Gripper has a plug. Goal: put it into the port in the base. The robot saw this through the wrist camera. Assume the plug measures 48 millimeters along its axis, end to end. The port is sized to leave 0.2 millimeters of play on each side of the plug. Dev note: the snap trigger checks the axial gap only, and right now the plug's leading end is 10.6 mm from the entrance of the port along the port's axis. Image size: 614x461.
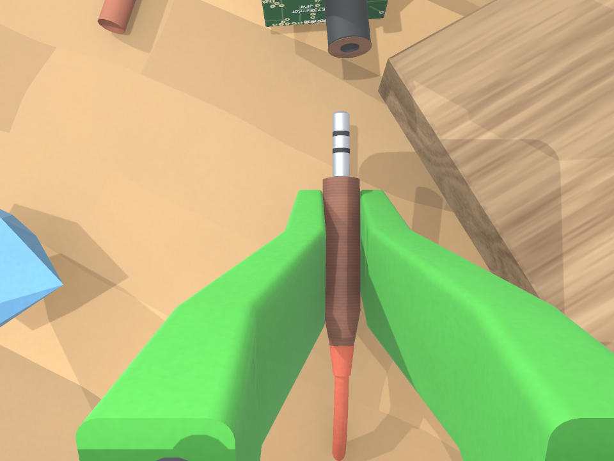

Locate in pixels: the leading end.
[341, 112]

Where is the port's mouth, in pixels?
[349, 47]

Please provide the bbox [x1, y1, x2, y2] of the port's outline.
[339, 42, 359, 52]

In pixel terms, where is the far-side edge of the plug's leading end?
[341, 113]

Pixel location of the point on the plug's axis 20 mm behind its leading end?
[341, 208]

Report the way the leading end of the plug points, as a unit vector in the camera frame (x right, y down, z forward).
[0.00, -1.00, 0.06]

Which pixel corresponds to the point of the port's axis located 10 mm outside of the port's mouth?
[354, 95]

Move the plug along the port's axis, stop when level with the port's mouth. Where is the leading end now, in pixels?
[336, 64]

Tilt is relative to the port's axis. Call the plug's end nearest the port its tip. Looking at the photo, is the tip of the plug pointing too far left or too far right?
It's pointing too far right.

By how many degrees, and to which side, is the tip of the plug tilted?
5° to the right

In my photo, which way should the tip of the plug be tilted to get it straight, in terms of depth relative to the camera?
Away from the camera

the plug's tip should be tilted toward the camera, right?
no

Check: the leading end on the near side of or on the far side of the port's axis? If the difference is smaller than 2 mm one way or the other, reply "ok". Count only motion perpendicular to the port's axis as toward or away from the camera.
far side
